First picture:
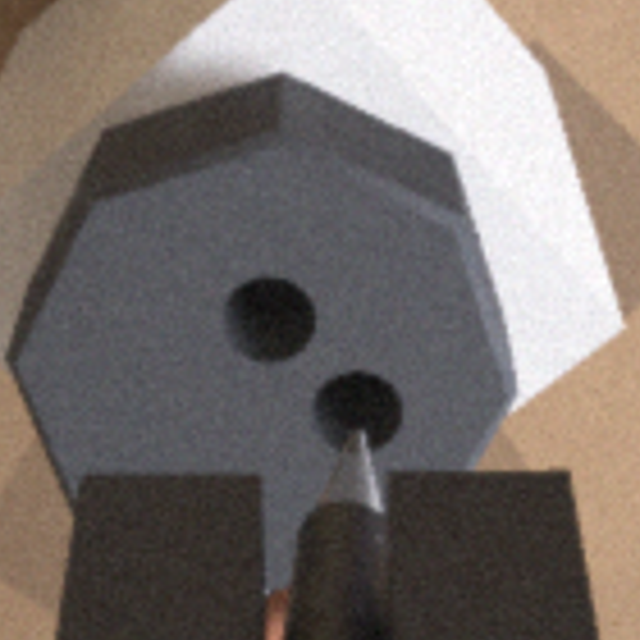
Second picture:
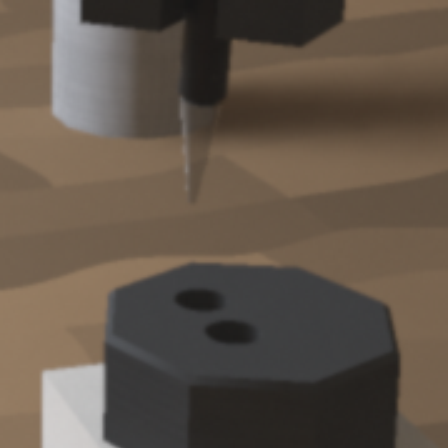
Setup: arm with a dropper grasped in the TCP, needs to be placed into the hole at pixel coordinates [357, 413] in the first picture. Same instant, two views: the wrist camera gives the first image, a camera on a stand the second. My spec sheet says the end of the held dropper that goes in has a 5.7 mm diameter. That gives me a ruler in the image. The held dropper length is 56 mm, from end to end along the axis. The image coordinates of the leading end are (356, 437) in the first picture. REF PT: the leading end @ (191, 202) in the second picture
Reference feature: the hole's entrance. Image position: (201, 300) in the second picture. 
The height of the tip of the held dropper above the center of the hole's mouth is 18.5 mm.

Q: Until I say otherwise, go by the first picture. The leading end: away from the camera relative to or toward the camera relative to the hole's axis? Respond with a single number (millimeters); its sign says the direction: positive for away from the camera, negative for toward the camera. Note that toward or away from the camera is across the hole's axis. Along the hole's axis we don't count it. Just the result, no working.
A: -7
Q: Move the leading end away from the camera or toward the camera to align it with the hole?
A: away
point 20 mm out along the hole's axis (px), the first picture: (360, 524)
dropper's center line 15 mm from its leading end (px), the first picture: (347, 530)
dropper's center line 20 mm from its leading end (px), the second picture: (203, 72)
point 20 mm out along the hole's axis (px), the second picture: (205, 176)
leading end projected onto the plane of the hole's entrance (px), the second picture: (188, 318)
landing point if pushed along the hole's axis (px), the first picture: (354, 340)
